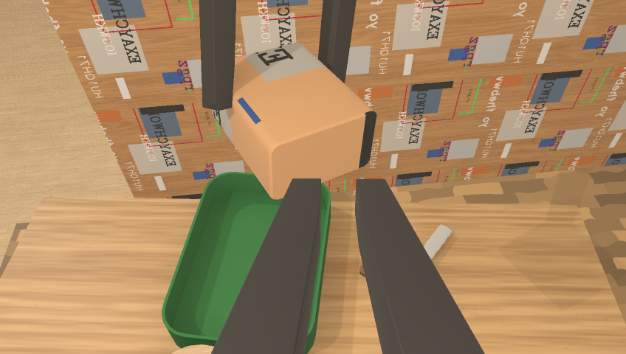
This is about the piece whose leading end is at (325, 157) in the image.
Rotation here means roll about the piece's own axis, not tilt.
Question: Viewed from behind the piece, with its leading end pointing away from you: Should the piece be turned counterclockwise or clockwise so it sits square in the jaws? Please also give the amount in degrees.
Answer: 30.5 degrees counterclockwise
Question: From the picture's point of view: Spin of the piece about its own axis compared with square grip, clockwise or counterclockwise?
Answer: counterclockwise
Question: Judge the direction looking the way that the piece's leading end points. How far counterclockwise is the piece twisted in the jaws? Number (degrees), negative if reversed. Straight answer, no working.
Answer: -30.5
